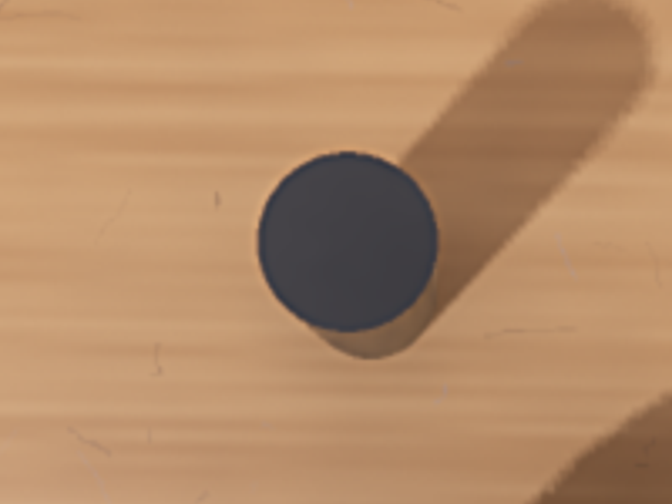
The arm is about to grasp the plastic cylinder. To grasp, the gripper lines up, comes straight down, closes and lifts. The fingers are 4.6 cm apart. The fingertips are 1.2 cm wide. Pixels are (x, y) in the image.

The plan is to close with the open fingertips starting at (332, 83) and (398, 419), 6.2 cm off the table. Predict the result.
It's held firmly, and lifts cleanly.
